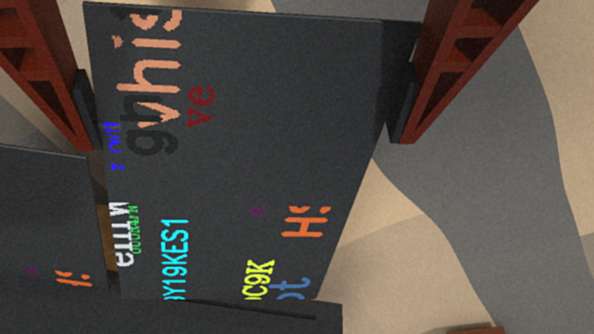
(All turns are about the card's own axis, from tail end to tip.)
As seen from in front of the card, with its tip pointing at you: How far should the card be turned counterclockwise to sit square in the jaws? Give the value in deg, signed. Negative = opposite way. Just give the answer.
3
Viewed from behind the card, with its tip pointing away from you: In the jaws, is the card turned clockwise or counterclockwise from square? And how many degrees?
counterclockwise, 3°
